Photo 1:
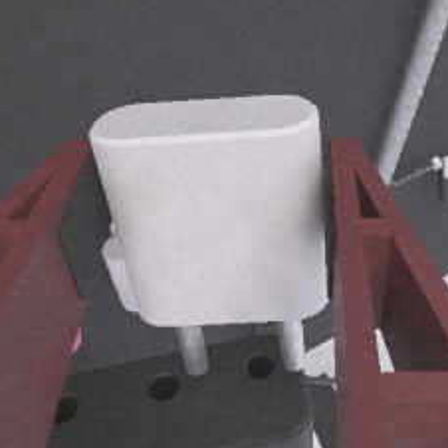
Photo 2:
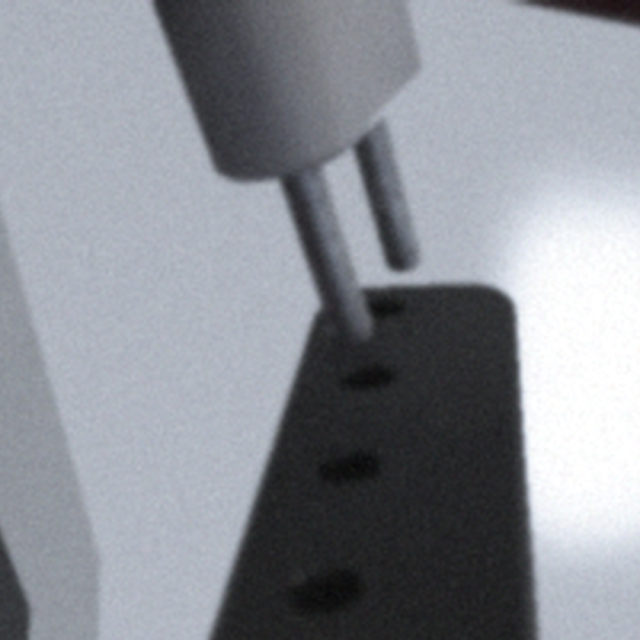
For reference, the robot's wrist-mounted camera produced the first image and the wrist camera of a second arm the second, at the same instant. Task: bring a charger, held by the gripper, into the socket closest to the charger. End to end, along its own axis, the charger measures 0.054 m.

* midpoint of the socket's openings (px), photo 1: (212, 375)
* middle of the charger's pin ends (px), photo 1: (245, 366)
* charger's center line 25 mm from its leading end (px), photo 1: (228, 267)
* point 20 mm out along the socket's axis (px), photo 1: (201, 312)
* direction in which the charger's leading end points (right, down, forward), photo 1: [0.07, 0.86, 0.51]
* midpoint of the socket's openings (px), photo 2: (373, 340)
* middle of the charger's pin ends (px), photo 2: (381, 301)
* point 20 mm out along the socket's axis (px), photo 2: (343, 123)
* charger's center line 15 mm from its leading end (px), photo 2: (336, 151)
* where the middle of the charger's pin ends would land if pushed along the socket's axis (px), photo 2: (383, 317)
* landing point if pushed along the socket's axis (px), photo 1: (246, 371)

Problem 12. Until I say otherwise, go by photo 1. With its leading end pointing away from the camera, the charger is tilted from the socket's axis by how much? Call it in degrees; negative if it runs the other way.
-9

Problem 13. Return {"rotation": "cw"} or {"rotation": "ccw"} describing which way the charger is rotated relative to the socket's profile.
{"rotation": "cw"}

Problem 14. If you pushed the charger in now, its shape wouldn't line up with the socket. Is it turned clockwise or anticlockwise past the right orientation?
It's turned clockwise past it.

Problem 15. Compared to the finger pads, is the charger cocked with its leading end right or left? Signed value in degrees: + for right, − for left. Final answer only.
4

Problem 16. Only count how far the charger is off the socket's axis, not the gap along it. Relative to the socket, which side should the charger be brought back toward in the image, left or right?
Left

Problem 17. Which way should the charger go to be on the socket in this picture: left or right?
left

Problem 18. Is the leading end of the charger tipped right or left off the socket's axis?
right

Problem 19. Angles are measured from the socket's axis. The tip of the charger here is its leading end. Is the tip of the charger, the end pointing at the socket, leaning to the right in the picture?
Yes

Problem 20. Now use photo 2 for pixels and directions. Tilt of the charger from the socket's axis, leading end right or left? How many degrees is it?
9° right

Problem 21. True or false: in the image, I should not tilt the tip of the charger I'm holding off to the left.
False

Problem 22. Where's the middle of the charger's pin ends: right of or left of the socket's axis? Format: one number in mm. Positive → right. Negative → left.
1.4

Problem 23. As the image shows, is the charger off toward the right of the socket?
Yes
